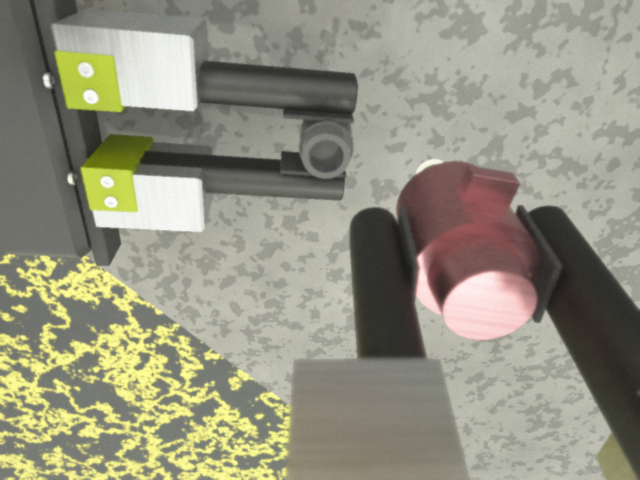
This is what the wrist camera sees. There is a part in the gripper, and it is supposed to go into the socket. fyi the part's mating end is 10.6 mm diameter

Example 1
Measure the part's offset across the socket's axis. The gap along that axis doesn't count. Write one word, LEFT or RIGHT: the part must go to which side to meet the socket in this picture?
LEFT
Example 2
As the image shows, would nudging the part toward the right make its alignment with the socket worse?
Yes
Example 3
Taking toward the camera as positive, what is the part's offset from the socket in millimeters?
-9.7 mm
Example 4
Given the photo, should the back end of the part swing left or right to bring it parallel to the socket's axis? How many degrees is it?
0°
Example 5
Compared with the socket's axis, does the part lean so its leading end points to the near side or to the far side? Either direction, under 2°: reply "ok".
ok
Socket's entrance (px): (326, 156)
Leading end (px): (432, 173)
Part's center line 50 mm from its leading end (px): (473, 270)
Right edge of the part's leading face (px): (447, 170)
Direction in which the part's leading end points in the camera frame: [0.01, -0.57, 0.82]
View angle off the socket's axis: 24°
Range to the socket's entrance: 15.8 cm
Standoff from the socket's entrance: 11.0 mm
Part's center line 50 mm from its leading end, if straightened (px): (473, 270)
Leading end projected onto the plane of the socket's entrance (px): (425, 159)
